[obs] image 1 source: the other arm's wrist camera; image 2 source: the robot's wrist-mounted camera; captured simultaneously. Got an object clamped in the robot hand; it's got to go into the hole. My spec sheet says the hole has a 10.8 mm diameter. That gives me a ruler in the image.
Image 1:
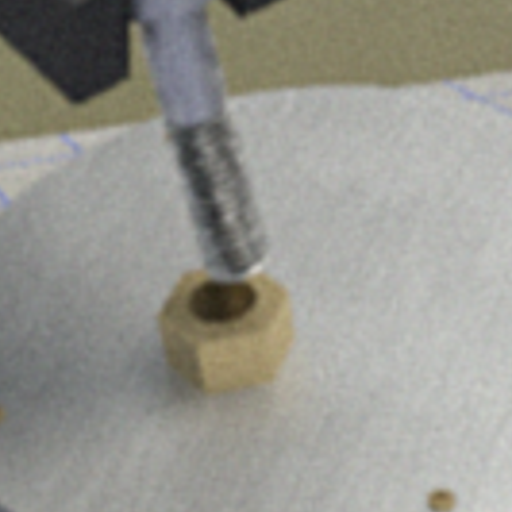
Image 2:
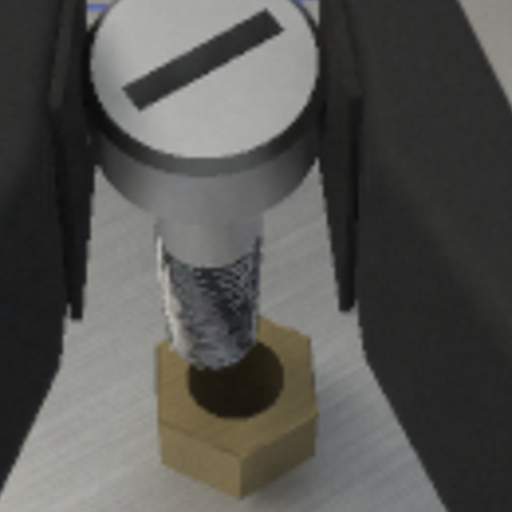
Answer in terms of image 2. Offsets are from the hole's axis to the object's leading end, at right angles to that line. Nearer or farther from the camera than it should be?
farther
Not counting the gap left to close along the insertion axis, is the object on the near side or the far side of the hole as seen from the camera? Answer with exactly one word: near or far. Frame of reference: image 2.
far
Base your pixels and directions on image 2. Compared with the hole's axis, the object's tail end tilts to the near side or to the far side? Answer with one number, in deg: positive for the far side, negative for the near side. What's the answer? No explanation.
-10
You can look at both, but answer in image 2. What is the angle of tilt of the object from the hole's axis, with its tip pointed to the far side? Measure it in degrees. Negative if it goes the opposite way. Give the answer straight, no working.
+10
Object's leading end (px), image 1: [237, 263]
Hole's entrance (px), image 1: [221, 299]
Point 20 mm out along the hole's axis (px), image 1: [203, 193]
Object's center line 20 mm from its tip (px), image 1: [205, 145]
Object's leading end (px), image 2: [211, 328]
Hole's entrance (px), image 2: [235, 377]
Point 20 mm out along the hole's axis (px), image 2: [235, 276]
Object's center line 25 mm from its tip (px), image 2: [208, 224]
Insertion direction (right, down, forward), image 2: [0.03, 0.71, 0.70]
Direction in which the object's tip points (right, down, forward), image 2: [0.03, 0.58, 0.81]
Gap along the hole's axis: 6.9 mm
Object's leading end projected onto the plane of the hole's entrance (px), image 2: [212, 360]
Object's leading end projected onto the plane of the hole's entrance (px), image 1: [243, 298]
